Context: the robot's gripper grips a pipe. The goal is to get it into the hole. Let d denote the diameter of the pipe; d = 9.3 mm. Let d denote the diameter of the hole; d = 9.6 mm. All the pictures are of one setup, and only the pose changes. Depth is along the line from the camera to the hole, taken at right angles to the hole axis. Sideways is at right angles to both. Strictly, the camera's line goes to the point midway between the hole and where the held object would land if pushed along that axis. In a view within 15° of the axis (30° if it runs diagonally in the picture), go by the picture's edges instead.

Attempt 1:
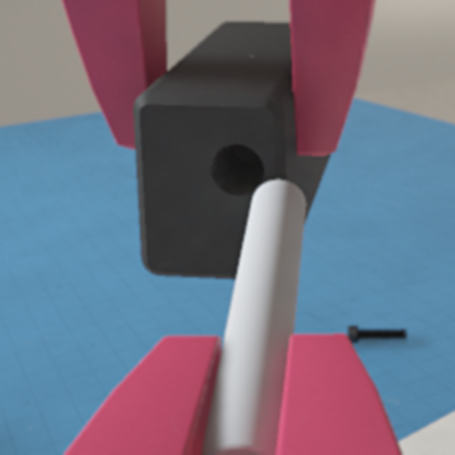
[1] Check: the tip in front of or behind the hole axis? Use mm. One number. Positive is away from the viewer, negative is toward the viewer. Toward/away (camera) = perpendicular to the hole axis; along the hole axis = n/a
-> 1

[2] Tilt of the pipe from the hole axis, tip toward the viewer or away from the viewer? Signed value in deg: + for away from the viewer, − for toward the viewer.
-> -1.7
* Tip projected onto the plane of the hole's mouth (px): [280, 202]
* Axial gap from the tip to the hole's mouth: 1 mm

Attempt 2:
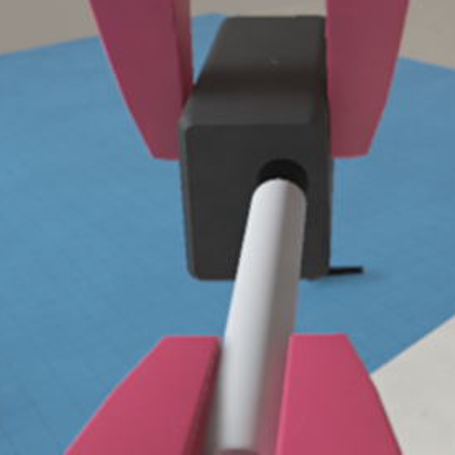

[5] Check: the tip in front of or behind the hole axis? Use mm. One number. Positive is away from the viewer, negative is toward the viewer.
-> 0

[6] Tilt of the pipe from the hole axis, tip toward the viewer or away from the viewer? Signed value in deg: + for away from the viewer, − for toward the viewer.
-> 0.0
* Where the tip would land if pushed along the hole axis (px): [282, 182]
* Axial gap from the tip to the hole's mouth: 8 mm

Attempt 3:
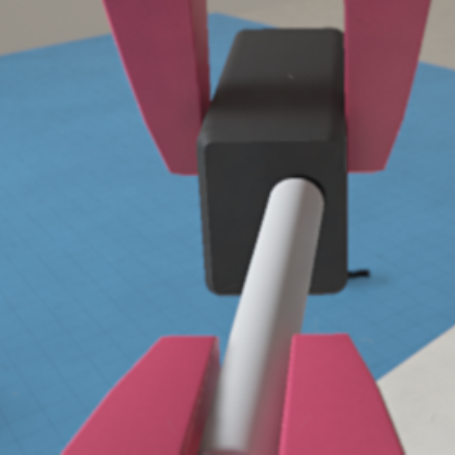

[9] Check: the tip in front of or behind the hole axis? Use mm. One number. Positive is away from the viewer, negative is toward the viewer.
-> -4

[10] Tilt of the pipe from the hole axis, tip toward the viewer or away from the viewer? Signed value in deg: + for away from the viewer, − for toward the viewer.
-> -0.6
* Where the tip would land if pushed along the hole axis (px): [299, 180]
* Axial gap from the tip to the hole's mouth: 8 mm

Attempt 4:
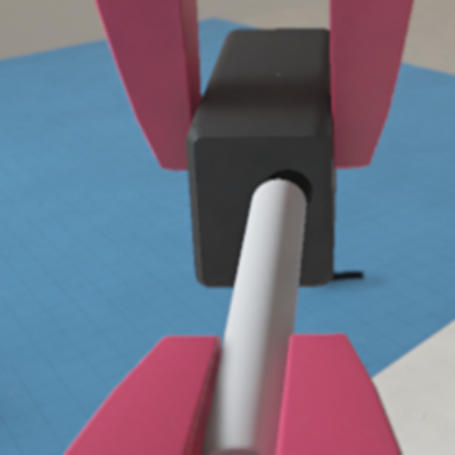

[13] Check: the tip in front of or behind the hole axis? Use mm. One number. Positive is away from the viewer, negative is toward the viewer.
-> -4

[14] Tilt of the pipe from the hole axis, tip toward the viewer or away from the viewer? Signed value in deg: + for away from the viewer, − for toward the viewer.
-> -0.2
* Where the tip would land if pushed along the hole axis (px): [284, 170]
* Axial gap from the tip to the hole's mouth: 13 mm

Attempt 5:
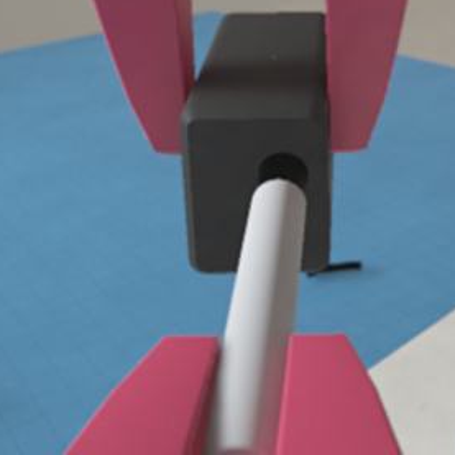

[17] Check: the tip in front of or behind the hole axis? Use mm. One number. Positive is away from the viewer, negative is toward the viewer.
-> 0

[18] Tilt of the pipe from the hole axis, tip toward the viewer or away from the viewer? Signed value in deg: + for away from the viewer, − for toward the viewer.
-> 0.1
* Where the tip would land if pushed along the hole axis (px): [283, 175]
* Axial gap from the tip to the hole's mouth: 10 mm

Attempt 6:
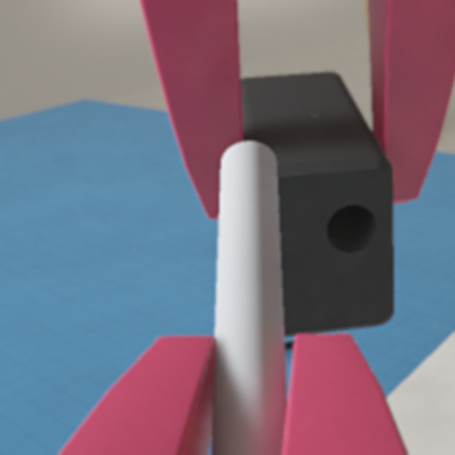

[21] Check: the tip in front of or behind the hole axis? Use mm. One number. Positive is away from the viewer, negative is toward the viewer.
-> -22

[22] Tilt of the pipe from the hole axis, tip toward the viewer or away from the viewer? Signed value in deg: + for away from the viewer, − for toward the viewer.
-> -16.0
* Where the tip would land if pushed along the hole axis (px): [245, 144]
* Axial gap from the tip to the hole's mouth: 9 mm

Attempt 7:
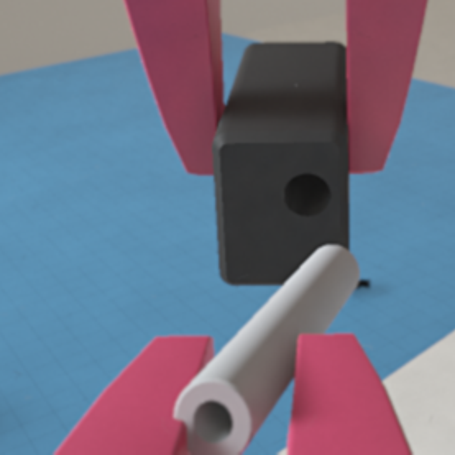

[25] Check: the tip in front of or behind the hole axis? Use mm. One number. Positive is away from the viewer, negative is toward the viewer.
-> 1

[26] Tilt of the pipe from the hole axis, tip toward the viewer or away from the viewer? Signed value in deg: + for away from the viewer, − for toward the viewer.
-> 16.0
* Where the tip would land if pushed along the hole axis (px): [336, 200]
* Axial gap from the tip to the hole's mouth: 26 mm

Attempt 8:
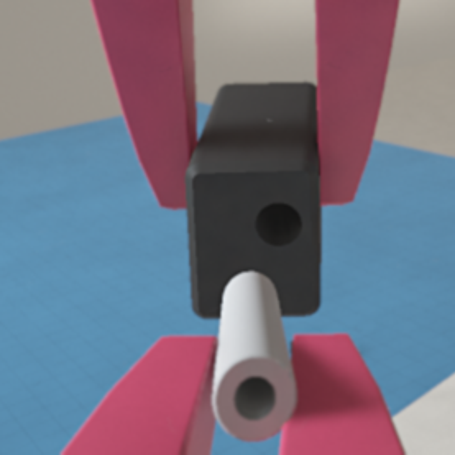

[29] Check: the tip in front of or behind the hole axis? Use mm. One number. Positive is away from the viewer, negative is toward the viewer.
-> 1

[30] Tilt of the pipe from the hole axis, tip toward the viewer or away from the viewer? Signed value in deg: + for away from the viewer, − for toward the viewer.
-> 19.8
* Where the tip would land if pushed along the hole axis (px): [261, 228]
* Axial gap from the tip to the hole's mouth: 28 mm
